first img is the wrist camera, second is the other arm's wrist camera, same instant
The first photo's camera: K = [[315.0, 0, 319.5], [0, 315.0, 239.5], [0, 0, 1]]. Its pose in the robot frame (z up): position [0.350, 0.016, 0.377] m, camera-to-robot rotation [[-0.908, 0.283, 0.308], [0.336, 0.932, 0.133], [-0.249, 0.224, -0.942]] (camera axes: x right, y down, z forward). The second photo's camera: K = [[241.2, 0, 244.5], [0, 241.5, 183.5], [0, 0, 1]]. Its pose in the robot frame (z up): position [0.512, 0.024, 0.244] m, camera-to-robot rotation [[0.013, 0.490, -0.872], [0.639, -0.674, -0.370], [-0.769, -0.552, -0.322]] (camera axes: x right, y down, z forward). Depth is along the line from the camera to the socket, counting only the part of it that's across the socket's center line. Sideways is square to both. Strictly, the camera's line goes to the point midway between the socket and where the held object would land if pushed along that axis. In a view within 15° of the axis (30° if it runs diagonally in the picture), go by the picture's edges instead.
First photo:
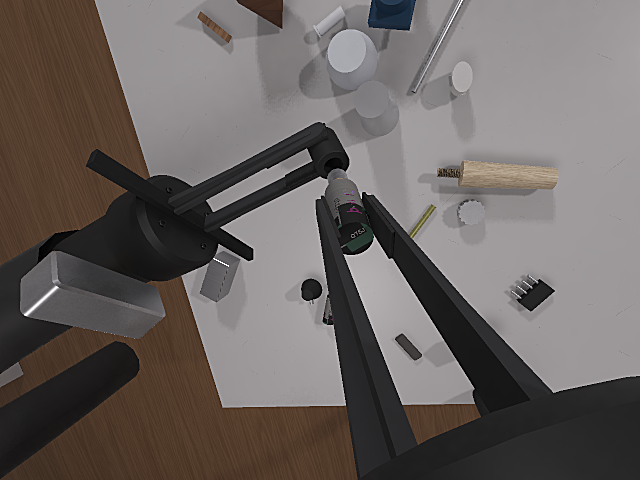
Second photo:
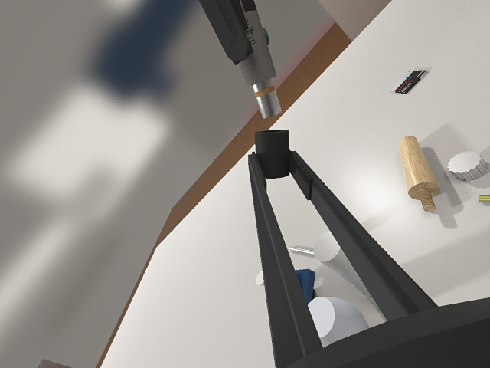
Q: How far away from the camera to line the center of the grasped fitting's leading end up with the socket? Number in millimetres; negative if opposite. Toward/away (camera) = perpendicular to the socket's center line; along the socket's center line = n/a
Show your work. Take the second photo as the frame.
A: The second photo: tip at (272, 115), socket at (271, 131)
The first photo: tip at (337, 177), socket at (333, 166)
Let g be the gap along the axis, d the offset away from the second photo's camera, and s the offset to the right in the second photo
s ≈ 0.8 mm
In the second photo it looks 8.3 mm out along the axis: 1.0 g + 0.08 d = 8.3
In the first photo it looks -0.8 mm across the axis (right is positive): 1.0 d - 0.05 s = -0.8
Solving: g = 8.4 mm, d = -0.8 mm
=> 0.8
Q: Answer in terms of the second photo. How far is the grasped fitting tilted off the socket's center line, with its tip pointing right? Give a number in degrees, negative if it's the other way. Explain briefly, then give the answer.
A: Tip at (272, 115)
50 mm back along its center line: (237, 9)
If it were straight, that would be at (268, 4)
The difference has a component of 30.2 px left
At about 2.16 px/mm, that's 30.2 / 2.16 = 14.0 mm
Its back end leans asin(14.0 / 50) = 16° that way, so its tip points right
=> 16
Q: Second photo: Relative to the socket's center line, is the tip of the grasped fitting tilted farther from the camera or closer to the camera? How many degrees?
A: farther, 6°
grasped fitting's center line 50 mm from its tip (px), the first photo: (351, 233)
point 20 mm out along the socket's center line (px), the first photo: (345, 190)
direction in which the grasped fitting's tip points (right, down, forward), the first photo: [-0.07, -0.61, 0.79]
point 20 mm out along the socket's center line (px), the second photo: (270, 92)
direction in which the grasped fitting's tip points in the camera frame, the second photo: [0.36, 0.87, 0.34]
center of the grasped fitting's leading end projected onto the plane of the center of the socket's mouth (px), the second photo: (273, 131)
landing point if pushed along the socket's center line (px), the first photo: (332, 167)
